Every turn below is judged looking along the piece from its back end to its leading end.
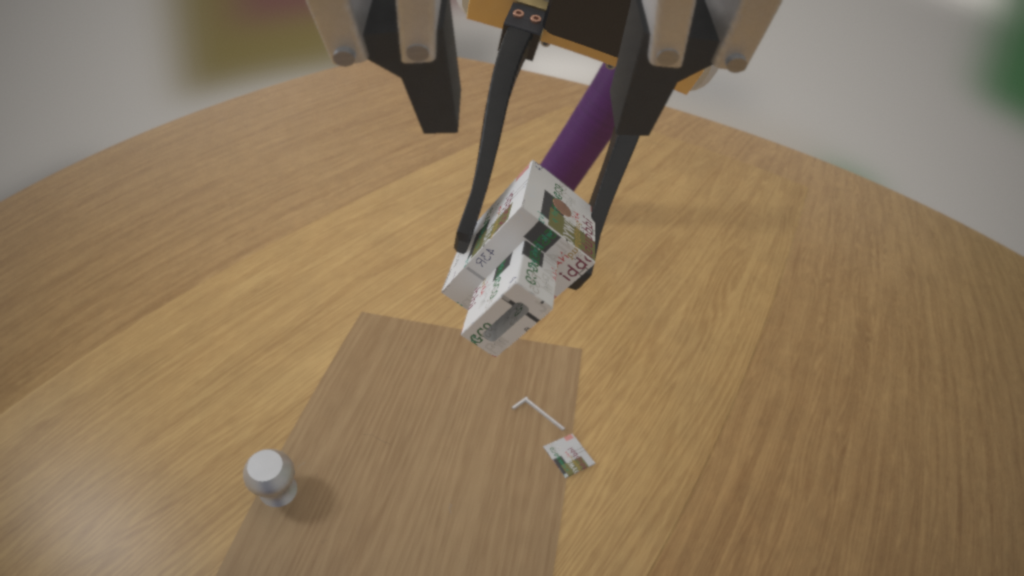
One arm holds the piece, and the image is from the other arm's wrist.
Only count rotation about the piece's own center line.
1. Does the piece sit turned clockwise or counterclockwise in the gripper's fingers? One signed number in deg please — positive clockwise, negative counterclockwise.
-21

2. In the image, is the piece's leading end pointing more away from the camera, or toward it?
Toward
